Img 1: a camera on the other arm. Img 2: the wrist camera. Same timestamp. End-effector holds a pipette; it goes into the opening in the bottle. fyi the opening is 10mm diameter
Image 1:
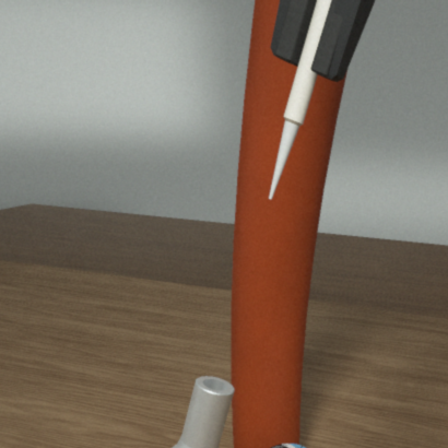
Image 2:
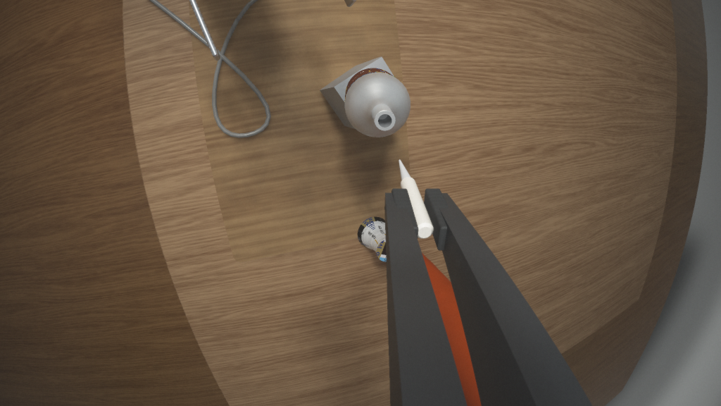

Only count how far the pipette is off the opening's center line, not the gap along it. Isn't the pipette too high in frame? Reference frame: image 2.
No
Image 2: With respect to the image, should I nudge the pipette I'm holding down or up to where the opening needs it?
up
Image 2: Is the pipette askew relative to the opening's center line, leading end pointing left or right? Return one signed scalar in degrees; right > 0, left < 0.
0
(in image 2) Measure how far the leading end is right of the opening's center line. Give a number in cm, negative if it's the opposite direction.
-0.01
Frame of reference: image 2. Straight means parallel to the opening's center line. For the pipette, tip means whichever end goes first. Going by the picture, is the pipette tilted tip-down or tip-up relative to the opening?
tip-up
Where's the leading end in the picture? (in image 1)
(270, 198)
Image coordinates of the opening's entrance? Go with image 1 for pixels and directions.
(215, 384)
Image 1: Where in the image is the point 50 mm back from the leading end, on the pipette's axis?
(315, 45)
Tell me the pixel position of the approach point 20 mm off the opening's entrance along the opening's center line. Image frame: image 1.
(227, 339)
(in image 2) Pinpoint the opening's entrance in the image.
(385, 120)
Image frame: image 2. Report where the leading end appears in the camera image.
(399, 160)
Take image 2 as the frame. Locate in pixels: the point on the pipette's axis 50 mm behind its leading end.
(417, 211)
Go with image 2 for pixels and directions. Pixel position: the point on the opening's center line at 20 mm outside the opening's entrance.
(388, 127)
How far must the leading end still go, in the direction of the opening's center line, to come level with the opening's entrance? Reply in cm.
7.44 cm
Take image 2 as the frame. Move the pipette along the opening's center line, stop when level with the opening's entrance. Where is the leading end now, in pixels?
(384, 125)
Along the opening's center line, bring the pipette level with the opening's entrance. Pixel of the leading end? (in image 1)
(220, 382)
